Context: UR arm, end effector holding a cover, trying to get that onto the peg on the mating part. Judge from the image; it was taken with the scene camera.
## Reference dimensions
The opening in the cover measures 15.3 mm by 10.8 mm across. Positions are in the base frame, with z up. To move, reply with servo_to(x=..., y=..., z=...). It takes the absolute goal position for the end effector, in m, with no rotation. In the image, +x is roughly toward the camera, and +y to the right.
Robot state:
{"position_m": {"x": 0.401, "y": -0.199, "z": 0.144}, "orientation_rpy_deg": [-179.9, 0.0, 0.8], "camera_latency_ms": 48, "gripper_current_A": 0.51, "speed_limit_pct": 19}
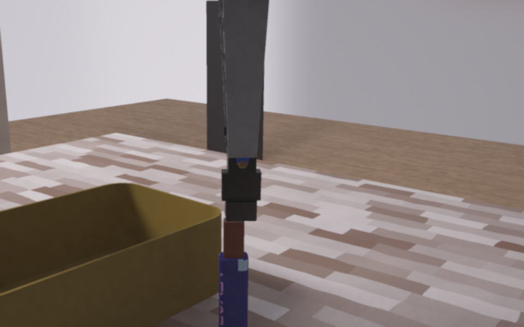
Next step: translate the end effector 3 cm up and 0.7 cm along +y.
servo_to(x=0.401, y=-0.192, z=0.174)

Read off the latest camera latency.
48 ms
